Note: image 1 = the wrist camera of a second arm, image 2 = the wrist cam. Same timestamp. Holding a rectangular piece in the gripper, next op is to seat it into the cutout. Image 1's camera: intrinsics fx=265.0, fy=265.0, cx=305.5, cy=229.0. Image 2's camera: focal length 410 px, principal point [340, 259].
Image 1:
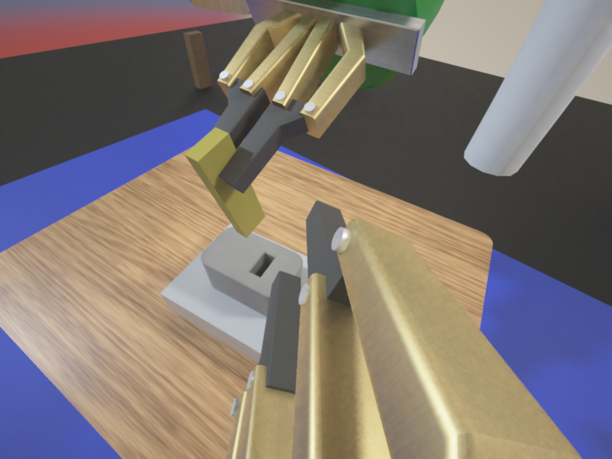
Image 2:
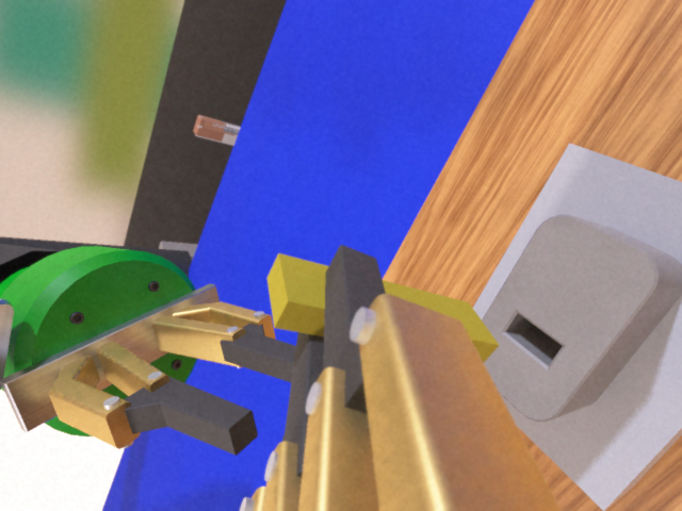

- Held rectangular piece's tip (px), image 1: [251, 224]
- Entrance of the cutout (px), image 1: [262, 263]
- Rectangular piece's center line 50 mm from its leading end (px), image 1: [217, 163]
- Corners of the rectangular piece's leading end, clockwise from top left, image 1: [255, 210], [265, 216], [246, 238], [236, 231]
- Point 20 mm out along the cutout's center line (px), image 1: [260, 245]
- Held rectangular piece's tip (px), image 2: [475, 332]
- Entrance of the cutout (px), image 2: [531, 338]
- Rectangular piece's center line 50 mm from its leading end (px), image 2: [319, 297]
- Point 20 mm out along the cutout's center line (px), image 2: [499, 342]
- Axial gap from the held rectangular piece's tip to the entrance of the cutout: 37.3 mm
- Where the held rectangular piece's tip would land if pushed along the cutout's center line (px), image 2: [538, 327]
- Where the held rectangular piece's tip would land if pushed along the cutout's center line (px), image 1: [256, 261]
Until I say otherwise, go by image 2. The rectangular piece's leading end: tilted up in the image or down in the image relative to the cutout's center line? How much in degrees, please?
Down, 12°
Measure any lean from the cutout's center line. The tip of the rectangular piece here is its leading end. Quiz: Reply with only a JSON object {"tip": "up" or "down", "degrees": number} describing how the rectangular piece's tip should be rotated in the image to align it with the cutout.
{"tip": "up", "degrees": 12}
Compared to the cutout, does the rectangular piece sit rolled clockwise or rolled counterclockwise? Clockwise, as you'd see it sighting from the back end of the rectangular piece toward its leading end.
Clockwise
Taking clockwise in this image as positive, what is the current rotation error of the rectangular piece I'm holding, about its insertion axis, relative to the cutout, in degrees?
+8°
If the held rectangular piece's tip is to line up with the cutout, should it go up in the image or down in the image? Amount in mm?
Down, 3.6 mm
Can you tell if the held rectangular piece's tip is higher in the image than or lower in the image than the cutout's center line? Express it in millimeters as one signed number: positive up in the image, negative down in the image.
+3.6
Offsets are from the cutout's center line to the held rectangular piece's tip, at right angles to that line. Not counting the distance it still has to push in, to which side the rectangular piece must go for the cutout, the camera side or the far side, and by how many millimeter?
To the far side, 3.3 mm.
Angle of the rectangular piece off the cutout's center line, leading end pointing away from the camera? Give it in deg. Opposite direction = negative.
-9
